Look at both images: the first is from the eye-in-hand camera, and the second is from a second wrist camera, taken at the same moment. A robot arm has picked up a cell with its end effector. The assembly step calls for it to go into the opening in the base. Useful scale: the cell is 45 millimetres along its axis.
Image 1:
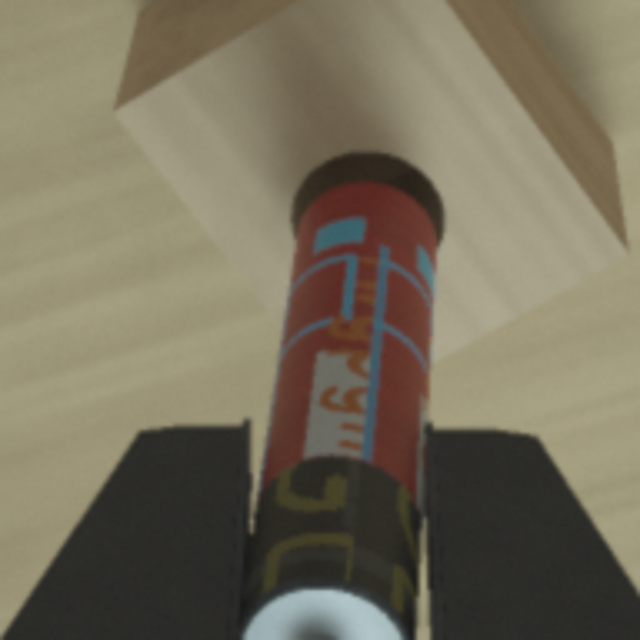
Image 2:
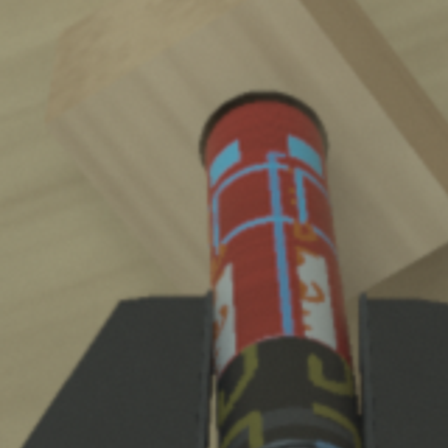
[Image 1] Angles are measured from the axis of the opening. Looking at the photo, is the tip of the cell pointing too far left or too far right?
It's pointing too far right.
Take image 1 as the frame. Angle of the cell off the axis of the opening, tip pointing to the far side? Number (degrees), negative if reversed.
0
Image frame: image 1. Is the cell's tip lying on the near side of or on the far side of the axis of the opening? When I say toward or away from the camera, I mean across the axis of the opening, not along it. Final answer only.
far side
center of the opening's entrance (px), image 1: [367, 219]
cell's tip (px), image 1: [367, 241]
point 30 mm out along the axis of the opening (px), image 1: [356, 473]
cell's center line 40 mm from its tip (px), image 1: [329, 609]
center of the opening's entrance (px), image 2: [263, 147]
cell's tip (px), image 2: [264, 150]
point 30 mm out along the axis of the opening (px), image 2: [270, 364]
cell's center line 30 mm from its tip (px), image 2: [283, 371]
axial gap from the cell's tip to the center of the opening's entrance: 1.8 mm
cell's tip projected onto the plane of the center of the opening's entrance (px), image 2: [263, 140]
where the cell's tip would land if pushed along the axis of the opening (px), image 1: [367, 228]
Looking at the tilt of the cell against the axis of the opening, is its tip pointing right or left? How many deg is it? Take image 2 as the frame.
left, 2°
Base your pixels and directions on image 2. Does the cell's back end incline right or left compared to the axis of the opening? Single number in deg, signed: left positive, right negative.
-2
